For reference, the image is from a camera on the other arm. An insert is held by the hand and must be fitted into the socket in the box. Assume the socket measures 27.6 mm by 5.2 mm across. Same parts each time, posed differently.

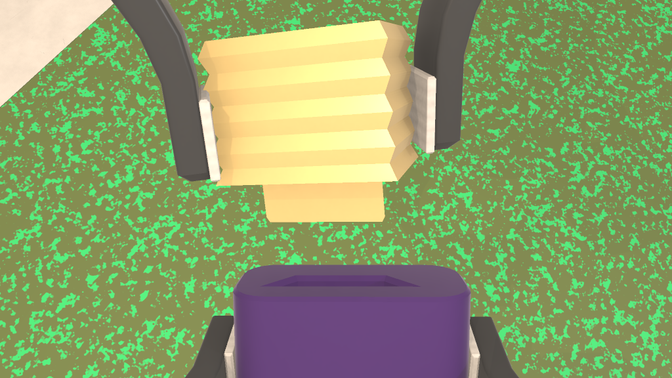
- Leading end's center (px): (327, 219)
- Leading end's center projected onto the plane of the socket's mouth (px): (327, 283)

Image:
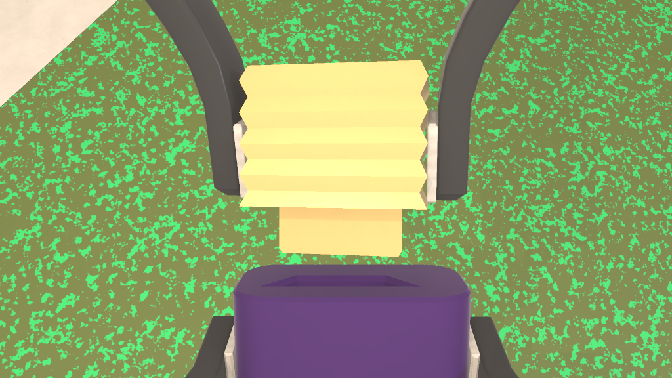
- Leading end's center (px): (340, 253)
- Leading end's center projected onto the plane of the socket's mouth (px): (340, 284)

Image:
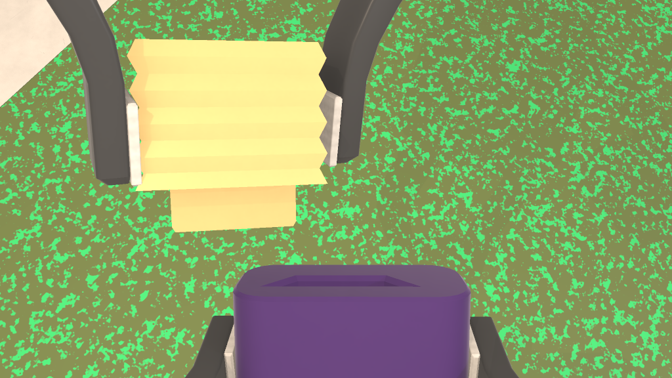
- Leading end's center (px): (235, 227)
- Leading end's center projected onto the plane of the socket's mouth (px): (237, 280)

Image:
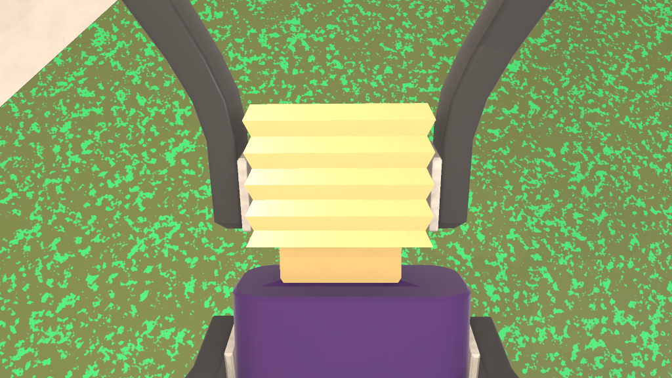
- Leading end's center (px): (340, 279)
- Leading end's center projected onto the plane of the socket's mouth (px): (340, 280)

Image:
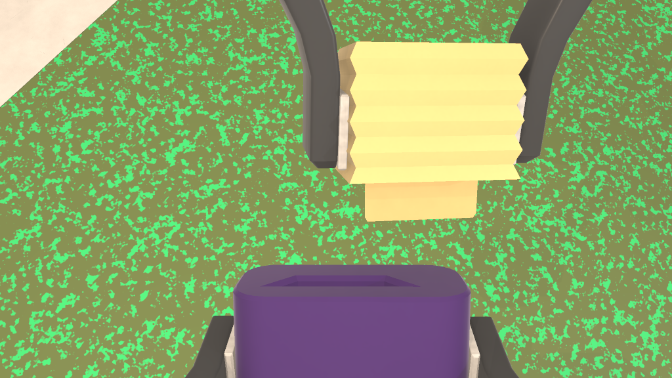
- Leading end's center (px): (418, 217)
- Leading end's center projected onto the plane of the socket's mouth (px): (417, 269)

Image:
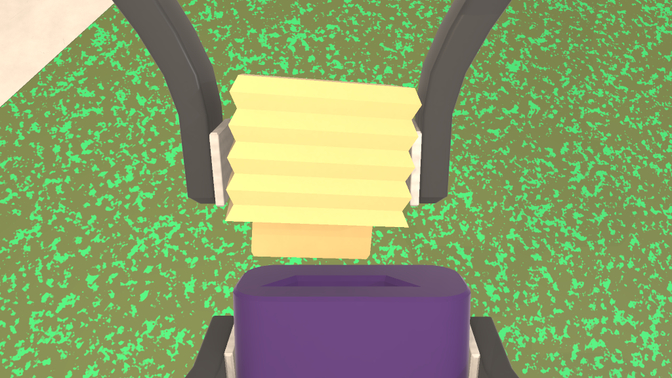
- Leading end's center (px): (310, 254)
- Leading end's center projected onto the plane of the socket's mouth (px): (310, 277)

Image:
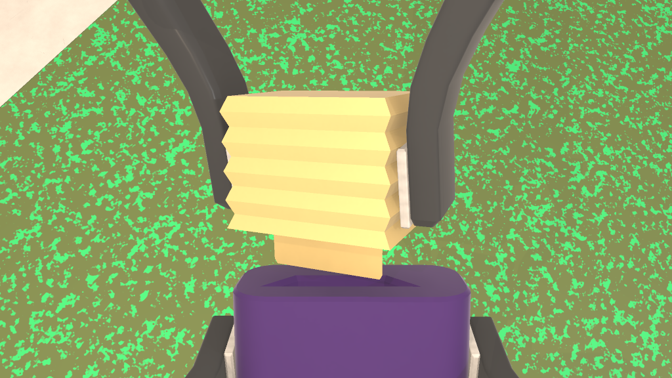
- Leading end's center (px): (330, 268)
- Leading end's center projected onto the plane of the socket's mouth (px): (330, 278)

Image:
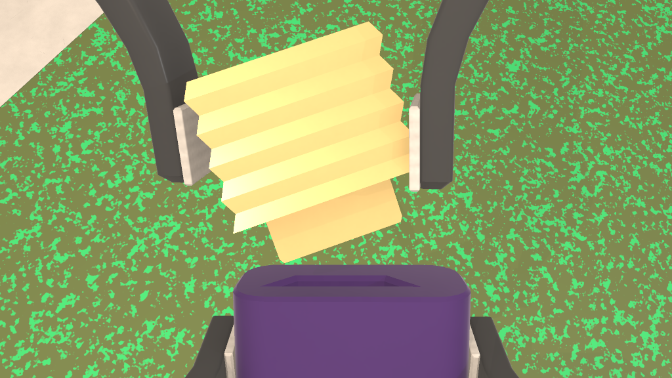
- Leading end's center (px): (341, 240)
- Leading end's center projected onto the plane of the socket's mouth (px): (342, 290)
